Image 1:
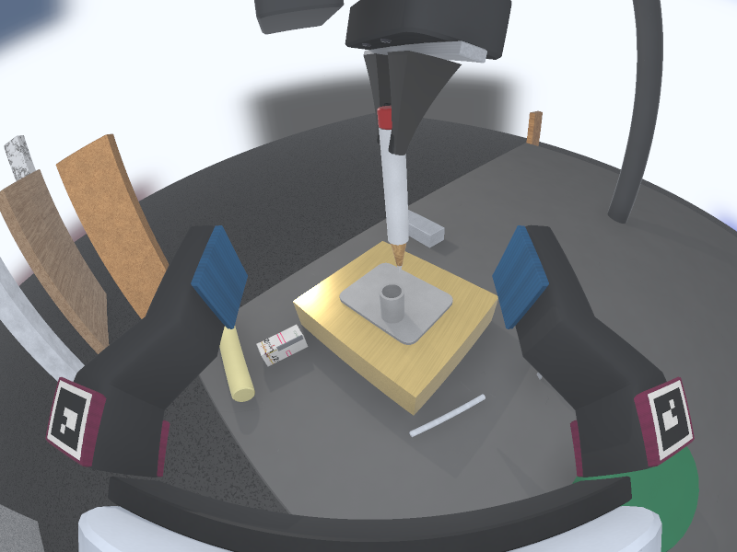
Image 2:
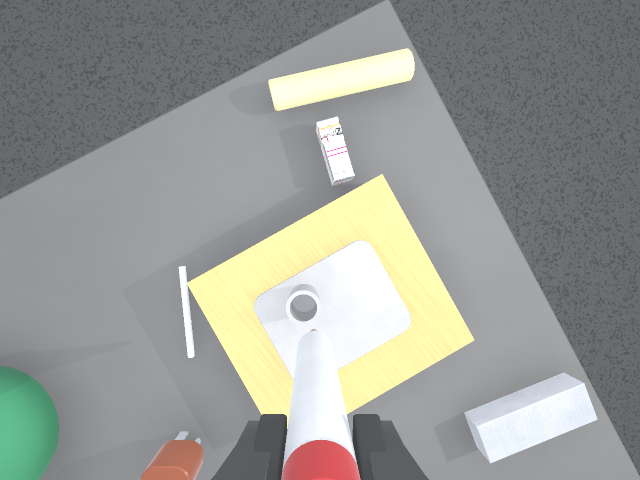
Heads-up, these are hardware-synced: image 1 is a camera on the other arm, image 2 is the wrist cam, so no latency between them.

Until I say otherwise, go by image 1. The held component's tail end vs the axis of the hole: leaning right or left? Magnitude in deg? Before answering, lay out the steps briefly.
Leading end at (399, 272)
50 mm back along its center line: (397, 217)
If it were straight, that would be at (398, 217)
The difference has a component of 1.1 px left
At about 1.43 px/mm, that's 1.1 / 1.43 = 0.8 mm
Its tail end leans asin(0.8 / 50) = 1° that way, so its leading end points right
=> left, 1°
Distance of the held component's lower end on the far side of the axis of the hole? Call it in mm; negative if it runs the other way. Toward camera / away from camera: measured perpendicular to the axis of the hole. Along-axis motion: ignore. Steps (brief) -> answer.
Leading end at (399, 272), hole at (391, 291)
Gap along the axis ≈ 12.6 mm
Pushed straight in, it lands at (400, 283)
Its miss has a component of 7.2 px away from the camera
Scale that way ≈ 0.83 px/mm
Offset = 7.2 / 0.83 = 8.7 mm
=> +8.7
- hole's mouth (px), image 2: (303, 307)
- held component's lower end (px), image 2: (313, 329)
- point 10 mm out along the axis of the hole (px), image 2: (303, 311)
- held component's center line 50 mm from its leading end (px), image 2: (315, 361)
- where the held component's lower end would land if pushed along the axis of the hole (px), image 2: (313, 323)
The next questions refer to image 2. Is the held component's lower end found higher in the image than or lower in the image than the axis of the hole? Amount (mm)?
lower, 9.3 mm
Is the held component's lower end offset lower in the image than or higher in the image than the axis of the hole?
lower
